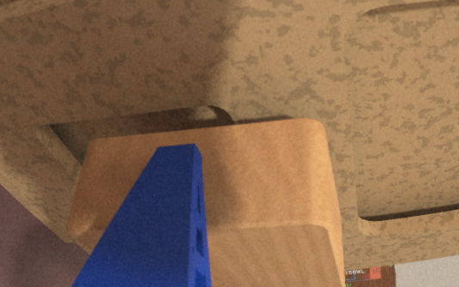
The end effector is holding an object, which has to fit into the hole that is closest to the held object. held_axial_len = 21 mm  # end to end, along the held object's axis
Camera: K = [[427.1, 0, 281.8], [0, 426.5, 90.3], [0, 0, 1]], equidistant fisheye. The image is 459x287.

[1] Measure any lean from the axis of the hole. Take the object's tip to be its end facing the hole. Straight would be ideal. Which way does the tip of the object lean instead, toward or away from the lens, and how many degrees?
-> Toward the lens, 4°
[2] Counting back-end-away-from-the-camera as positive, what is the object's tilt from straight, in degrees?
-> 4 degrees
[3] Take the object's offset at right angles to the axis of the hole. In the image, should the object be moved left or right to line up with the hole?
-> Left
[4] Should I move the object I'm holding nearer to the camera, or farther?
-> I should move it farther.
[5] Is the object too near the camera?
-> Yes
